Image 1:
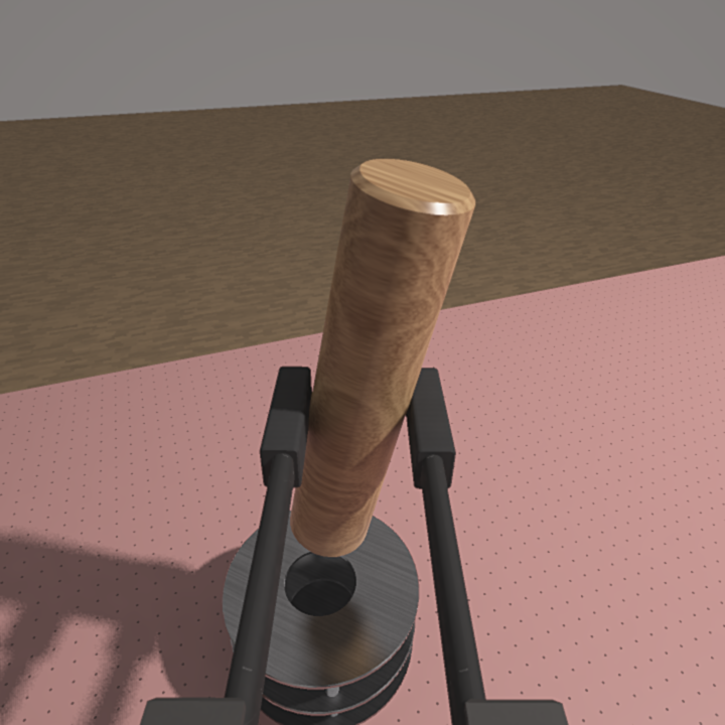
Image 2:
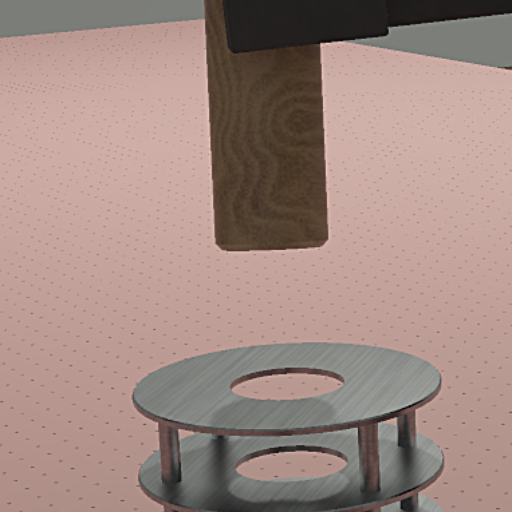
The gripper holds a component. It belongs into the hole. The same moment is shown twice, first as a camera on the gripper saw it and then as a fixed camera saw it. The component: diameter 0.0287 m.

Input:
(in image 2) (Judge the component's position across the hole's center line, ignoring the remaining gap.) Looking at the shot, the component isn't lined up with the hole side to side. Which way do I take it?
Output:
Right
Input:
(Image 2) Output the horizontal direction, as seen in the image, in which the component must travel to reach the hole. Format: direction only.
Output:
right
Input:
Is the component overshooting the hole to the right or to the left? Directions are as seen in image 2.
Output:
left
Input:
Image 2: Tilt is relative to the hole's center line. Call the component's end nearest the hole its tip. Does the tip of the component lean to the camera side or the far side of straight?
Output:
It leans to the camera side, by 10.3°.
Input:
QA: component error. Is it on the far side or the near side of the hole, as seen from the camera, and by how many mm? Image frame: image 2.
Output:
Far side, 3.8 mm
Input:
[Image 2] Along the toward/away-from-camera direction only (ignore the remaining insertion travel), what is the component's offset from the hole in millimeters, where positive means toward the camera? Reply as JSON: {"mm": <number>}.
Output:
{"mm": -3.8}
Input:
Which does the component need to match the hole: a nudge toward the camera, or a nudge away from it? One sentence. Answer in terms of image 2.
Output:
It needs a nudge toward the camera.
